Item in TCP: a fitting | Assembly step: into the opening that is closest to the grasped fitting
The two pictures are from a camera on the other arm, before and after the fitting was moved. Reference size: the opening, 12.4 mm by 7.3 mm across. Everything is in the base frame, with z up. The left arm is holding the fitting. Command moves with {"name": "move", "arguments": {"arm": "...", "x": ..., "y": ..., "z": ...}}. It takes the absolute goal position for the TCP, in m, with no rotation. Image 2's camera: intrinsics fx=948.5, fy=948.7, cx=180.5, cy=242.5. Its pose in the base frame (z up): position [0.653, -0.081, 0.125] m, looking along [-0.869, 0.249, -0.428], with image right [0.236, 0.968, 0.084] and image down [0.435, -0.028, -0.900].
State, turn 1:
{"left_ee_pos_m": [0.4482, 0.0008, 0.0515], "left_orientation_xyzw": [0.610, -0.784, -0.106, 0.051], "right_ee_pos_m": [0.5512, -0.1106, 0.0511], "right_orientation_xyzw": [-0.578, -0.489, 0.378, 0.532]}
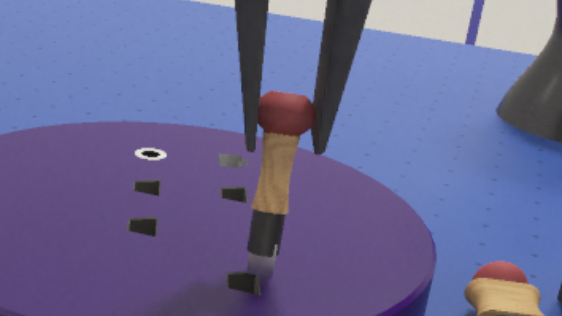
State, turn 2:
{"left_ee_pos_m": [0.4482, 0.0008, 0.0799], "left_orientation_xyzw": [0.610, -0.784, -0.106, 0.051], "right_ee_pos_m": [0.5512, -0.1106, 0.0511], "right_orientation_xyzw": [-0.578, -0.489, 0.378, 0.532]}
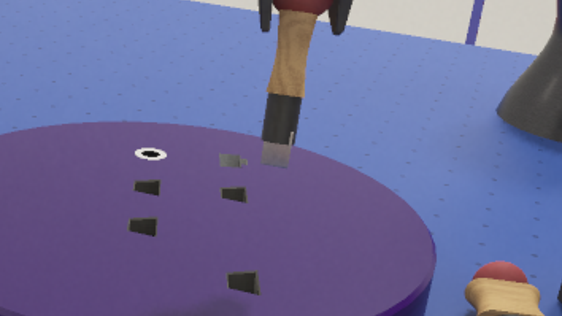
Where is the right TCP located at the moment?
[0.5512, -0.1106, 0.0511]
